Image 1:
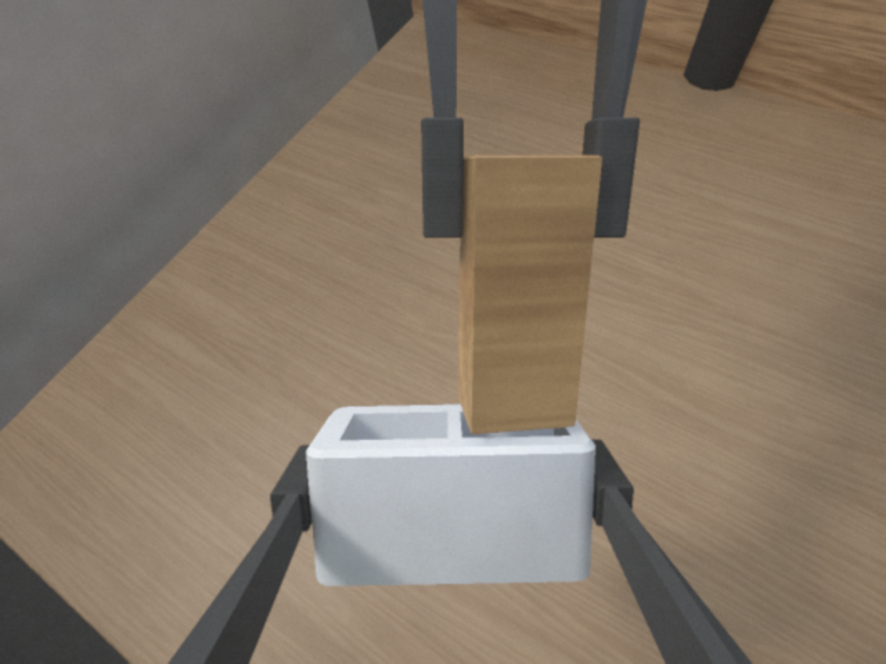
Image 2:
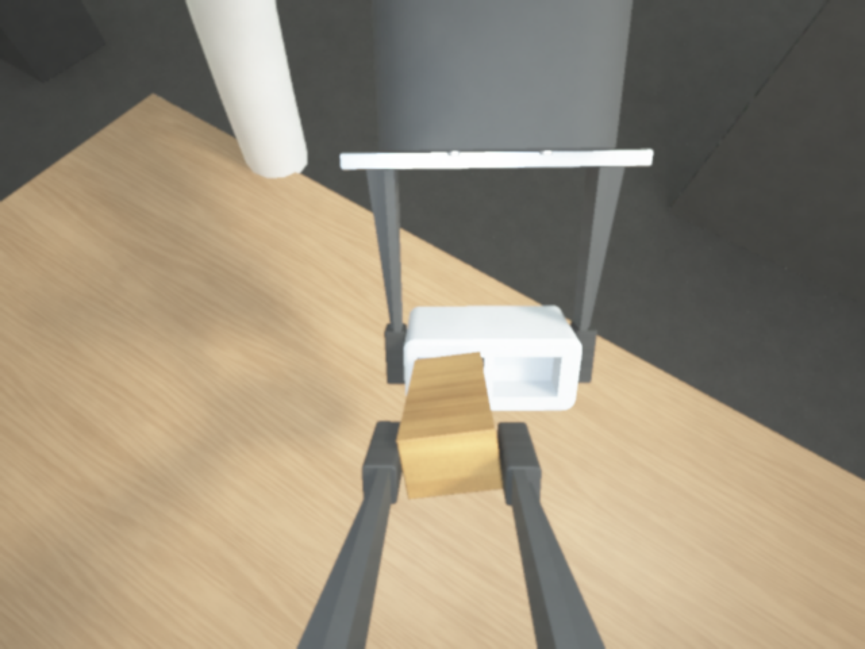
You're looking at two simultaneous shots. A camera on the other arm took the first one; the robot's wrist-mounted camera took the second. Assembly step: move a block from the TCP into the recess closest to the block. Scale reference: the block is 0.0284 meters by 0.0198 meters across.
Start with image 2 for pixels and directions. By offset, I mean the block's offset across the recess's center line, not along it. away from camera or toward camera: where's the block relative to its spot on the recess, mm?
toward camera, 3.2 mm

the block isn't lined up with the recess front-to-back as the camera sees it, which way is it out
forward, toward the camera

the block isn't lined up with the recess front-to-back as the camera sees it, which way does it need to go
back, away from the camera

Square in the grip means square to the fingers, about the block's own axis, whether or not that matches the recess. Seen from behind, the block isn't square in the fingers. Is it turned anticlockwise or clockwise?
anticlockwise

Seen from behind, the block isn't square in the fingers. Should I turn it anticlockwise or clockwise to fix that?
clockwise

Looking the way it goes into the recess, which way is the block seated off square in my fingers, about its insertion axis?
Counterclockwise

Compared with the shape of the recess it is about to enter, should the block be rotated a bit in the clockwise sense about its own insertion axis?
Yes

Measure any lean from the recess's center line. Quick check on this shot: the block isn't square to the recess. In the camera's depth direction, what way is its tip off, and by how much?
Away from the camera, 8.8°

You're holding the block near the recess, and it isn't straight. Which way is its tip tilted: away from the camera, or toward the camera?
away

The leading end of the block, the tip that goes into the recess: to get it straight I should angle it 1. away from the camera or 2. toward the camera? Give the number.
2
